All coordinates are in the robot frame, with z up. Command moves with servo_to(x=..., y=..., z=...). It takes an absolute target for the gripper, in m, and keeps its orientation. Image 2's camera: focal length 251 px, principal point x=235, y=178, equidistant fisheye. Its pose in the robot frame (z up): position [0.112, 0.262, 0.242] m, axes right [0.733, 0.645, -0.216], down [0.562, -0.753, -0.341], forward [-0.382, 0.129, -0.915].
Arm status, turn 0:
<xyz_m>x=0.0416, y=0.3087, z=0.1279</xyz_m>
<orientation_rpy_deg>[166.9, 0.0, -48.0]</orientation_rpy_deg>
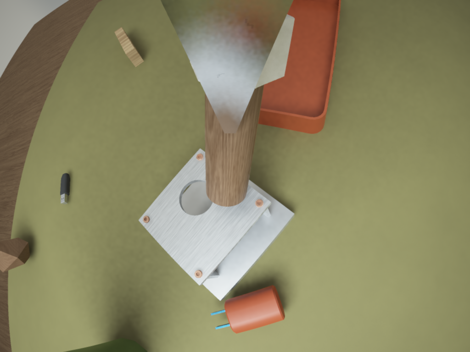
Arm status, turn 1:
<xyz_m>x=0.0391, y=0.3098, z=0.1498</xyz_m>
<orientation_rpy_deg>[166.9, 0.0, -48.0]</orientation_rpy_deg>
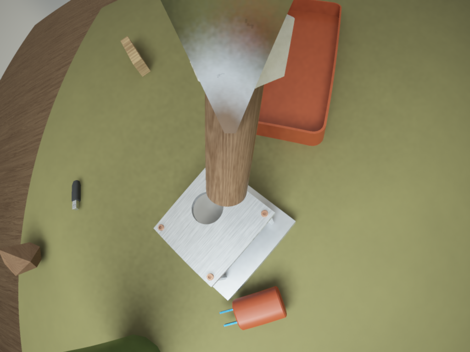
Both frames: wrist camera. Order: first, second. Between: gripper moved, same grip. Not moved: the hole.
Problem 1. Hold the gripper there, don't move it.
servo_to(x=0.0391, y=0.3098, z=0.1498)
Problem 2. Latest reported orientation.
[166.9, 0.0, -48.0]
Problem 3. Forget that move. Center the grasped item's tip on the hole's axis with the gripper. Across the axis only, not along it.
servo_to(x=0.0220, y=0.2928, z=0.1498)
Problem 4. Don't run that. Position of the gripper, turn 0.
x=0.0416, y=0.3087, z=0.1279
